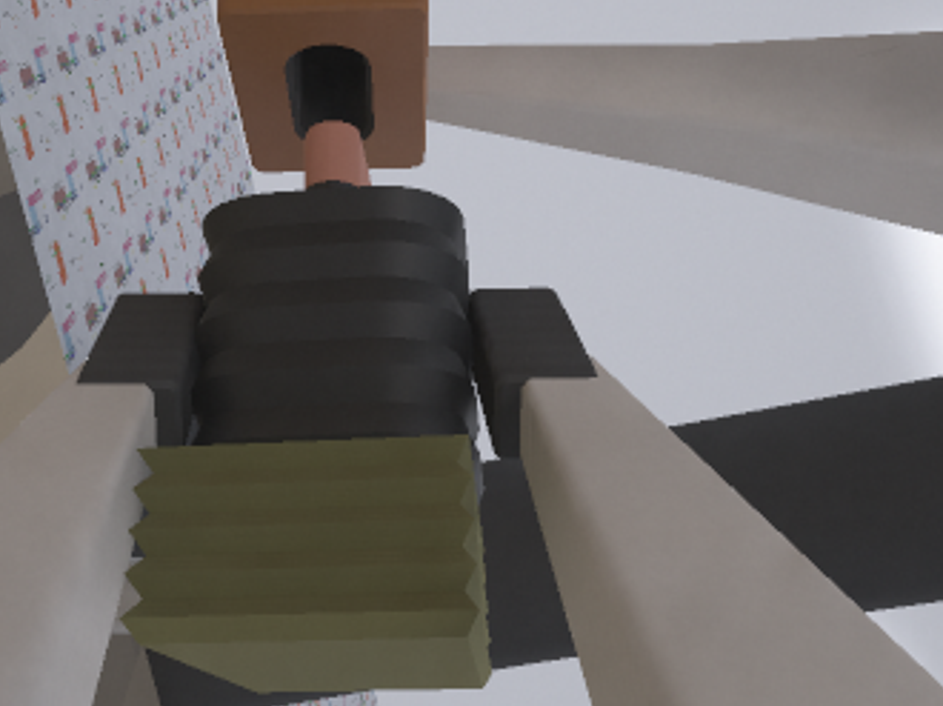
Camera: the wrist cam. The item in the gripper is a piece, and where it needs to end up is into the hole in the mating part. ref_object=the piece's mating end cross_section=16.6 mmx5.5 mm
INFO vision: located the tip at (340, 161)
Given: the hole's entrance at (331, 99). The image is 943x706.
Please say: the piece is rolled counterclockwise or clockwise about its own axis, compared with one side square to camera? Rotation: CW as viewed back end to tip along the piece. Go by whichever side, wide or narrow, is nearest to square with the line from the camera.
counterclockwise
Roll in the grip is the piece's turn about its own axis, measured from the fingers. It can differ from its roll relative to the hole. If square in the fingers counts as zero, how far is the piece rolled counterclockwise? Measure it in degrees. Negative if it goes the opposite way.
7.7
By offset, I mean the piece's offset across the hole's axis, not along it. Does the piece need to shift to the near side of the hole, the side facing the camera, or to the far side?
near
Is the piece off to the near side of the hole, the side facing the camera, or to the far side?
far
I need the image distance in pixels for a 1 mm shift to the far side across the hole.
5.2
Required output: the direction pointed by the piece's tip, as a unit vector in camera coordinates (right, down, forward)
[-0.01, -0.85, 0.53]
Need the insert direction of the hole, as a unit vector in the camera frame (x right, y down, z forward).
[-0.01, -0.85, 0.53]
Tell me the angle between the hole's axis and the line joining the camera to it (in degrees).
57.2 degrees
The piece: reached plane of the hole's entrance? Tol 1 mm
no
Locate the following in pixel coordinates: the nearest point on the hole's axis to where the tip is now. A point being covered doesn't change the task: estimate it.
(331, 153)
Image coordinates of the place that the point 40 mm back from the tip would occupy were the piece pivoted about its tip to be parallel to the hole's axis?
(344, 579)
